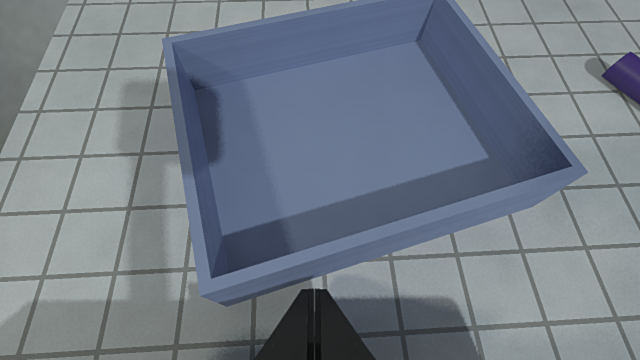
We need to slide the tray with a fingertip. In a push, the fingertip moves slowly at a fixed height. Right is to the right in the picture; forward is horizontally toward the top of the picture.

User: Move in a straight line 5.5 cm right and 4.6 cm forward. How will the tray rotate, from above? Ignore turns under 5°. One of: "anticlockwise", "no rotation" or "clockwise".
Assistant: anticlockwise
